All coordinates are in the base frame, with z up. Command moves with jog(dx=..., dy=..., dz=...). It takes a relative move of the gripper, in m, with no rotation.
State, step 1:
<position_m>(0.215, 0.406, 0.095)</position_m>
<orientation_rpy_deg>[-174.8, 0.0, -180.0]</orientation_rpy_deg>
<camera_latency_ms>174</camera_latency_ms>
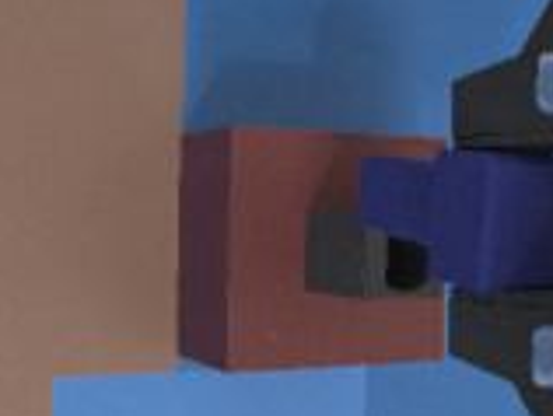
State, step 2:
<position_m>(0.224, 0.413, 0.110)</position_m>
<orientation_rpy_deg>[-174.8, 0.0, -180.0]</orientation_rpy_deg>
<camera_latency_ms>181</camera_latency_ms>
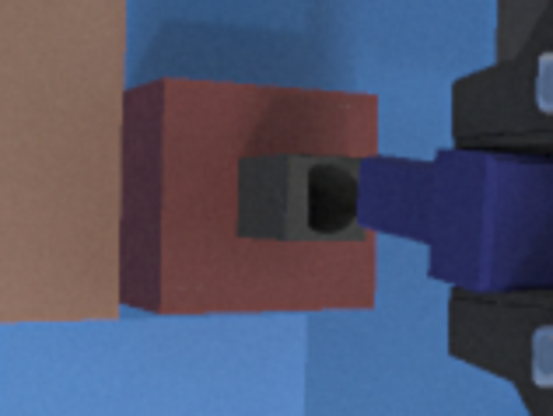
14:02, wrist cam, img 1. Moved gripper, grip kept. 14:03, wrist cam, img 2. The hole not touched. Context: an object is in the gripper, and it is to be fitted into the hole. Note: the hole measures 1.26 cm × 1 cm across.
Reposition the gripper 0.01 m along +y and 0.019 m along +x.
jog(dx=0.019, dy=0.010, dz=0.000)
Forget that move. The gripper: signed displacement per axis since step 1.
(0.009, 0.007, 0.015)
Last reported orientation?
[-174.8, 0.0, -180.0]
